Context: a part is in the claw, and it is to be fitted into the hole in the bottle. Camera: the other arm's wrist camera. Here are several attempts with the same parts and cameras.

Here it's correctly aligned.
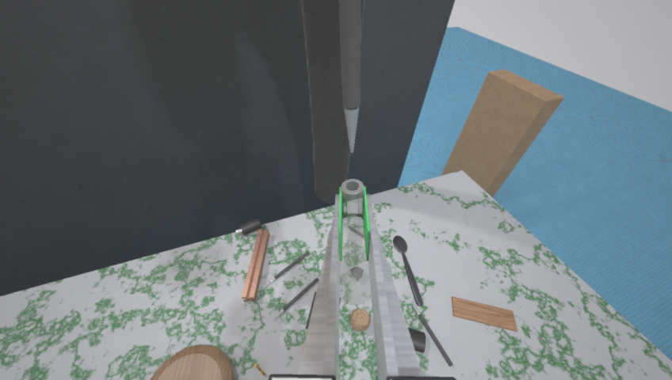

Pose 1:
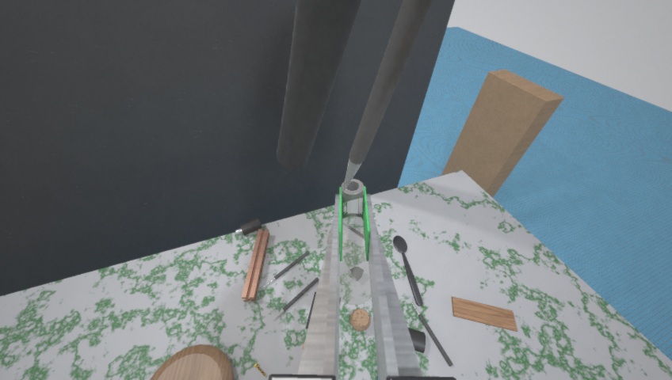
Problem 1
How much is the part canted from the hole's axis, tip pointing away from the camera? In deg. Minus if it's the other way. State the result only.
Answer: 10

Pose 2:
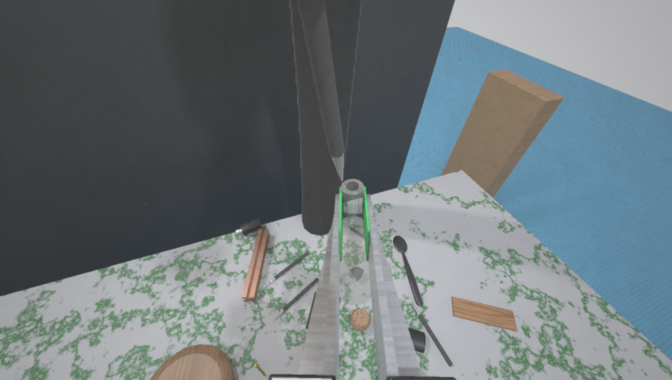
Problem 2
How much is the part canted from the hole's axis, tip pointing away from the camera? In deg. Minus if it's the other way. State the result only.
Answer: 14

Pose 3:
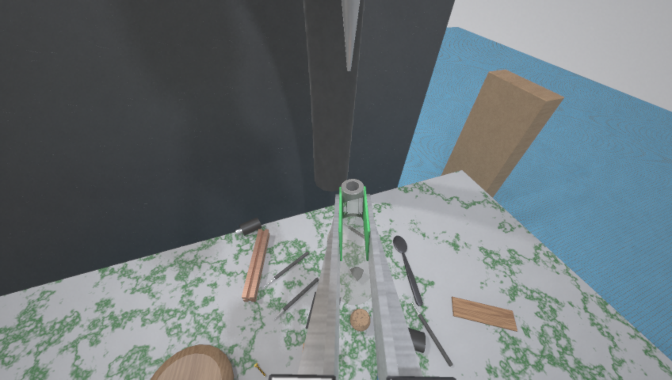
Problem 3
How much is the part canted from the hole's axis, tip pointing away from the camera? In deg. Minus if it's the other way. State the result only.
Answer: -5

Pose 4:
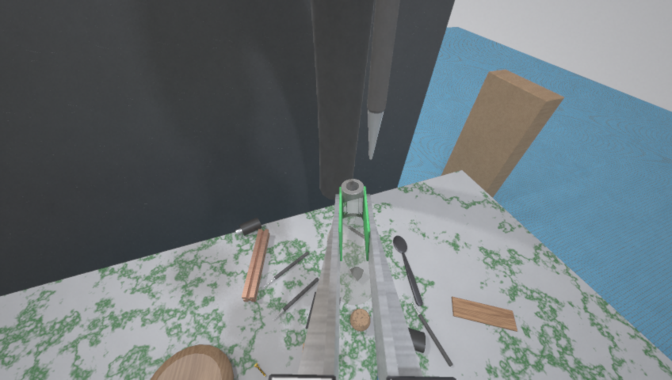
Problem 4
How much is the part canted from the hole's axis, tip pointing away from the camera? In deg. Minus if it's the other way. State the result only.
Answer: -2

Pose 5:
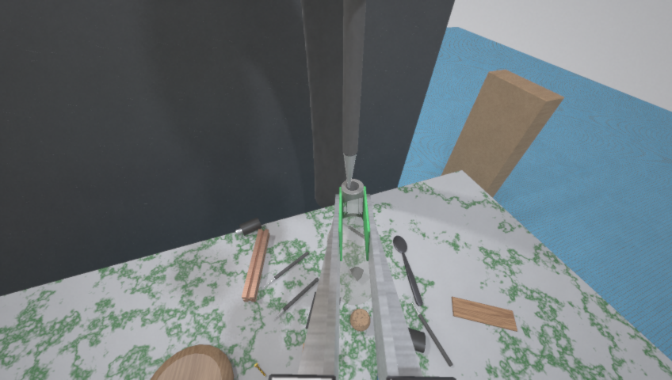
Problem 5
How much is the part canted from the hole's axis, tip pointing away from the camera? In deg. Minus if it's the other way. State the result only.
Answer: 1

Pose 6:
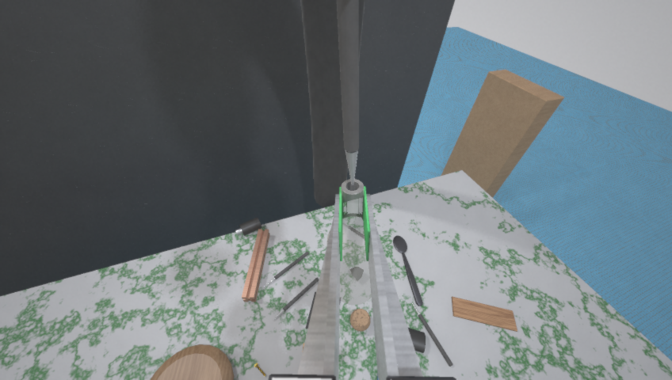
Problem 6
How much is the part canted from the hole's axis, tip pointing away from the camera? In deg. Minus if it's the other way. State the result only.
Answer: 0

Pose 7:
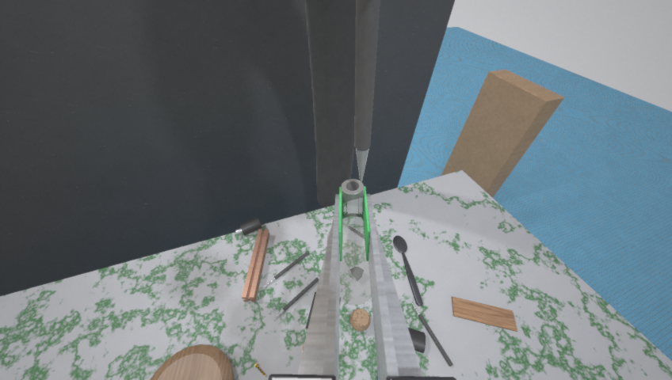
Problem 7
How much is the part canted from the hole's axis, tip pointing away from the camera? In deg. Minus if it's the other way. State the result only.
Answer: 5
